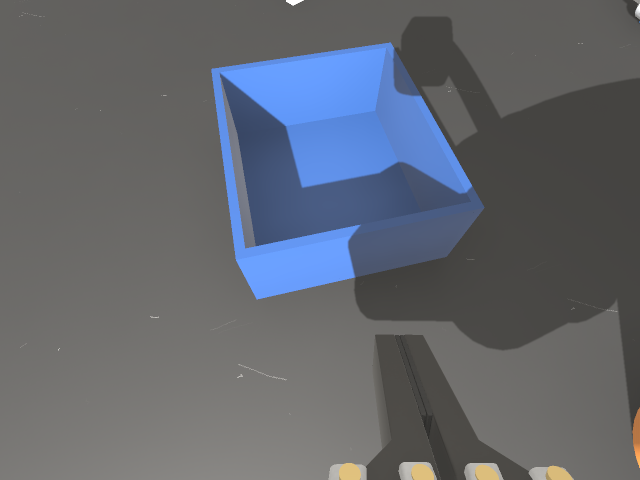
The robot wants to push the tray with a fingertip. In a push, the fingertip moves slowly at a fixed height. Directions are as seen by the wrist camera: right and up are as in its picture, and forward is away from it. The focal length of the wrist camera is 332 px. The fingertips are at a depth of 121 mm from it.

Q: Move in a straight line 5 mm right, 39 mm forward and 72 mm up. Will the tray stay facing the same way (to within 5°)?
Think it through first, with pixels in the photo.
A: The push goes from (397, 353) to (389, 176).
In the photo, it goes mostly up.
The center of mass is at (328, 169). Projected to the push's height, it's at (328, 149).
The push's line passes right of the center of mass.
Pushing up, right of the center of mass, turns it counterclockwise.
Answer: No.

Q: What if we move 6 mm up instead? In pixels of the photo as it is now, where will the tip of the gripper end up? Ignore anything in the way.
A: (397, 337)
